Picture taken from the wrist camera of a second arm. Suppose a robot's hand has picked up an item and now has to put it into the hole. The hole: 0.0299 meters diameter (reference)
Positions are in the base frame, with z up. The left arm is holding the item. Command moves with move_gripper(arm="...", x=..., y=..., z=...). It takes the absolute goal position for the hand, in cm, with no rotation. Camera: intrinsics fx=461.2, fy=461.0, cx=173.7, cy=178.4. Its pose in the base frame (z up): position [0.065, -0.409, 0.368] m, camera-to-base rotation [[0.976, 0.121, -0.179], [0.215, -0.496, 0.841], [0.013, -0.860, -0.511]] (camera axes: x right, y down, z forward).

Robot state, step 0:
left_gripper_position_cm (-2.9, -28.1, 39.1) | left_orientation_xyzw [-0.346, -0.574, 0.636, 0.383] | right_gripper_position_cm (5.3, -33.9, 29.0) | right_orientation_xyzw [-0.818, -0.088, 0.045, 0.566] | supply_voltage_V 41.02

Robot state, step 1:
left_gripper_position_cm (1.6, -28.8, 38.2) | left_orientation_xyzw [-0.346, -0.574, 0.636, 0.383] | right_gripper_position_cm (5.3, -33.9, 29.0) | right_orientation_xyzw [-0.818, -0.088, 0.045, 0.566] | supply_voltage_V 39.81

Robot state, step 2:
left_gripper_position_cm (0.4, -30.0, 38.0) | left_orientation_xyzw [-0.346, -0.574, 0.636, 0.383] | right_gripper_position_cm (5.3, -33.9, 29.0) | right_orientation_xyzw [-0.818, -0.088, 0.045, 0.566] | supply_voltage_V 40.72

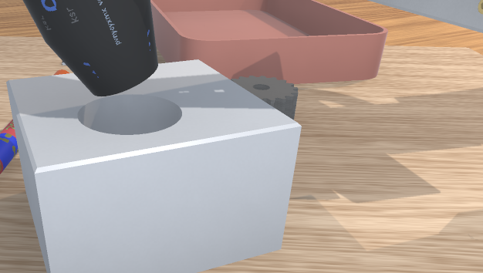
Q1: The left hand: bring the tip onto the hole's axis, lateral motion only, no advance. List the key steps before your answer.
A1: Now at (0.4, -30.0, 38.0)
Move by (0.1, 0.0, 0.0)
x: 0.4 + 0.1 = 0.5
y: -30.0 + 0.0 = -30.0
z: 38.0 + 0.0 = 38.0
Answer: move_gripper(arm="left", x=0.5, y=-30.0, z=38.0)
